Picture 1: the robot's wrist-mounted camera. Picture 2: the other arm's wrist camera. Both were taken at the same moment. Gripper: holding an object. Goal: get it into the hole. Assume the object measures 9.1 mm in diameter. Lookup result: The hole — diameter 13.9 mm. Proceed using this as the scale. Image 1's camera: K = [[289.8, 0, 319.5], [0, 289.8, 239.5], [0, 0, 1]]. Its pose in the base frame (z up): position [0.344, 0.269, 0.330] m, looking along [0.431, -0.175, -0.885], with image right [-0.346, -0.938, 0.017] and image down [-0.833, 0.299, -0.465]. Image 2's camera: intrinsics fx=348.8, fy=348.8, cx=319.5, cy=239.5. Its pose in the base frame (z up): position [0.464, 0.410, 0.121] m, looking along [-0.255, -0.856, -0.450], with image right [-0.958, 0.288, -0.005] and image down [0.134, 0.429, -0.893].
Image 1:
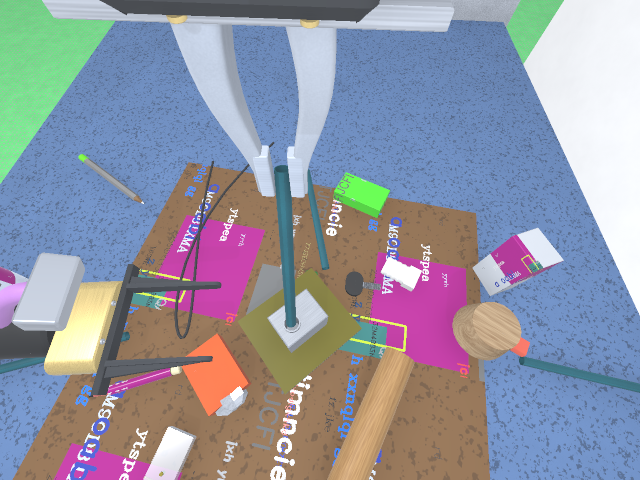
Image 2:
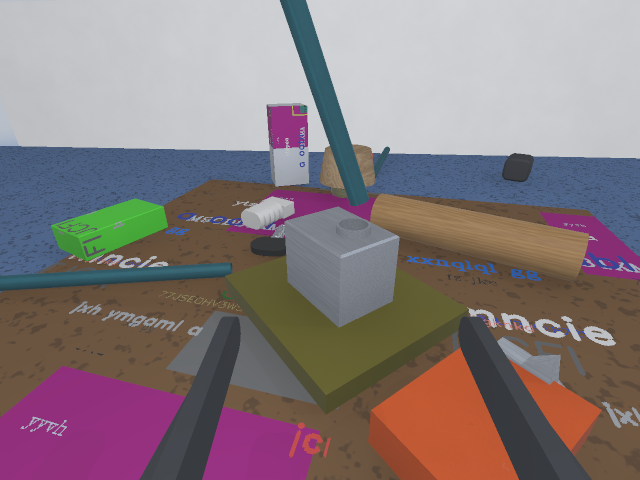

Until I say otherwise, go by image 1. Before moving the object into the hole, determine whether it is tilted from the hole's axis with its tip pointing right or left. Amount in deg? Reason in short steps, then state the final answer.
Tip at x=291, y=322
50 mm back along its center line: x=289, y=288
If it were straight, that would be at x=286, y=308
The difference has a component of 1.3 px right
At about 1.31 px/mm, that's 1.3 / 1.31 = 1.0 mm
Its tail end leans asin(1.0 / 50) = 1° that way, so its tip points left
Answer: Left, 1°

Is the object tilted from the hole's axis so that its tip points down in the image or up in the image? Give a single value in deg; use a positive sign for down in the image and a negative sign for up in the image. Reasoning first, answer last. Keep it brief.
Tip at x=291, y=322
50 mm back along its center line: x=289, y=288
If it were straight, that would be at x=286, y=308
The difference has a component of 21.8 px up in the image
At about 1.28 px/mm, that's 21.8 / 1.28 = 17.0 mm
Its tail end leans asin(17.0 / 50) = 20° that way, so its tip points down in the image
Answer: +20

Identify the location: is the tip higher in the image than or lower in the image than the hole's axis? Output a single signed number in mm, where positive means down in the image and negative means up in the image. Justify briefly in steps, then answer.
Tip at x=291, y=322, hole at x=291, y=322
Gap along the axis ≈ 11.3 mm
Pushed straight in, it lands at x=292, y=325
Its miss has a component of 2.5 px down in the image
Scale that way ≈ 1.09 px/mm
Offset = 2.5 / 1.09 = 2.3 mm
Answer: +2.3

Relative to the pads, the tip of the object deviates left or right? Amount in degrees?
Left, 1°

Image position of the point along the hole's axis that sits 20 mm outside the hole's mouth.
x=290, y=318

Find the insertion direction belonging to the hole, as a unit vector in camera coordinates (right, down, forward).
[-0.02, 0.47, 0.89]

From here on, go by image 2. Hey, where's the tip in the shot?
x=359, y=201

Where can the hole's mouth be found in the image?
x=353, y=224

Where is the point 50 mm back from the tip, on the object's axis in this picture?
x=322, y=90

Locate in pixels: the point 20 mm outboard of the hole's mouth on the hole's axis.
x=355, y=183

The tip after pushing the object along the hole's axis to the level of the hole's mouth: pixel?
x=358, y=223
